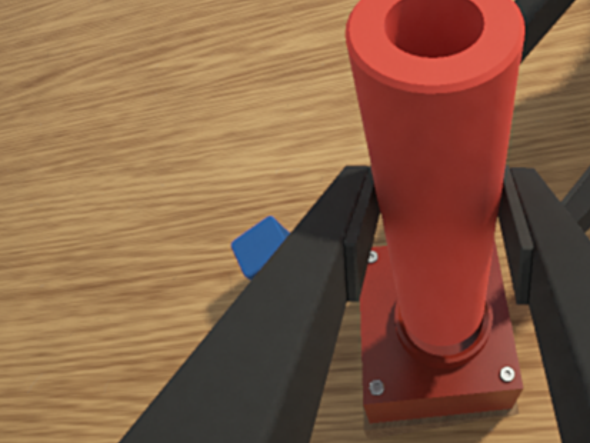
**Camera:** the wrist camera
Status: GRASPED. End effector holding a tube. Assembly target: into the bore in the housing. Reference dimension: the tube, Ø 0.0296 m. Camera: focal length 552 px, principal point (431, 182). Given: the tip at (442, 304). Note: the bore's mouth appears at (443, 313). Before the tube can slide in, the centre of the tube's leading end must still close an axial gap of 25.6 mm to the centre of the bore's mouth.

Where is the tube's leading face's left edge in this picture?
(400, 301)
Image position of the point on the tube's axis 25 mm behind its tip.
(441, 275)
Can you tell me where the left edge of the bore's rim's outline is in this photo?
(403, 309)
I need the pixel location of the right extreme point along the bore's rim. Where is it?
(484, 317)
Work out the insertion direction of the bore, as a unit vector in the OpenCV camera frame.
[-0.01, 0.58, 0.82]
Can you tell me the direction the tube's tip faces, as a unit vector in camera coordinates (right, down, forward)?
[0.03, 0.55, 0.83]
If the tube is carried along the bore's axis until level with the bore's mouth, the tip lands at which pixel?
(440, 330)
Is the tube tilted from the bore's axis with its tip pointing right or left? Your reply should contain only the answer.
right
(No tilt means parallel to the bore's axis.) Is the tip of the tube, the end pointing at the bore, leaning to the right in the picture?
Yes
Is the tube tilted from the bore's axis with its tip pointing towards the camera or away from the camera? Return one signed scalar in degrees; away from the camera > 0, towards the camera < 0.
2
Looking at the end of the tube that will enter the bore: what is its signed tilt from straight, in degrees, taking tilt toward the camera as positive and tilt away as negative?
-2°
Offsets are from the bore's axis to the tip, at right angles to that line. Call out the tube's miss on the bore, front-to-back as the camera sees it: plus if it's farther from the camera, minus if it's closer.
-7 mm
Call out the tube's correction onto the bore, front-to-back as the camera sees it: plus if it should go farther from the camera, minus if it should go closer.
+7 mm
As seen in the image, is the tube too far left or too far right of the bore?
Too far left
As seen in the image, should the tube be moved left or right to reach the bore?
Right
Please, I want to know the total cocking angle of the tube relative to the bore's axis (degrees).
3
